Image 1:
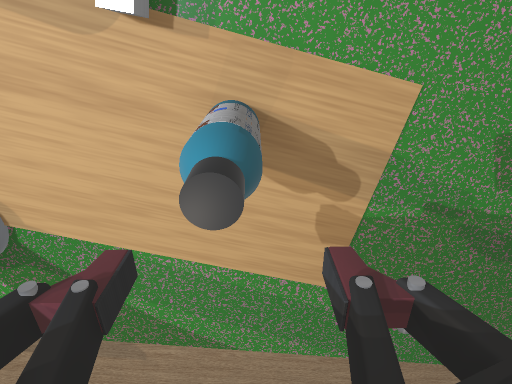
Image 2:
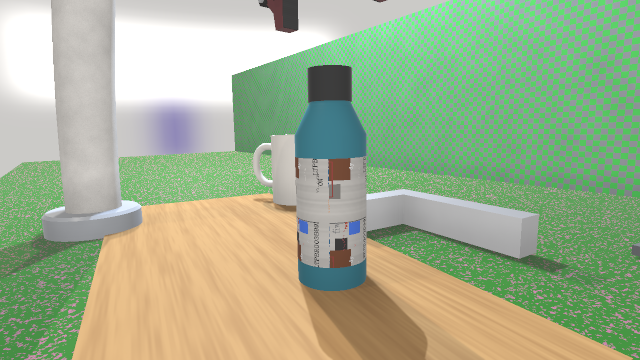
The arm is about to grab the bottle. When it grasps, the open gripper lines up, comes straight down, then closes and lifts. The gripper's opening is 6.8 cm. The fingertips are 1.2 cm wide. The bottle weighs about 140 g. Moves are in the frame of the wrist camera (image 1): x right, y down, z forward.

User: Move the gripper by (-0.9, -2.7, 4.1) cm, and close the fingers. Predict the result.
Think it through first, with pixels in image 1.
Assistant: Open fingertips: (150, 190) and (286, 188)
Their height above the table: 11.6 cm
Way in: clear.
The fingers overlap it by 2.1 cm from their tips.
Width at the pads: 2.7 cm
Once gripped, the pads press on it head-on.
Weight: about 140 g
Center of mass: (226, 149), 0.3 cm horizontally from the middle of where it's gripped
The pads can hold that.
Answer: It's held firmly, and lifts cleanly.

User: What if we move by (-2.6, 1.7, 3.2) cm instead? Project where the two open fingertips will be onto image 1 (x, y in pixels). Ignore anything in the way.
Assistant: (106, 283) and (251, 280)

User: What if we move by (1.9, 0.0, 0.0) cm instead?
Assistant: (187, 262) and (375, 260)

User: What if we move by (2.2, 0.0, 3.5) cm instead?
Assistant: (211, 245) and (353, 243)

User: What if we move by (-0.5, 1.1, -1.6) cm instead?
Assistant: (97, 312) and (318, 309)

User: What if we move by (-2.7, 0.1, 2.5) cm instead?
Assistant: (96, 252) and (249, 250)

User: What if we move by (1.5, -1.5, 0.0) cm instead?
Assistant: (175, 220) and (363, 218)
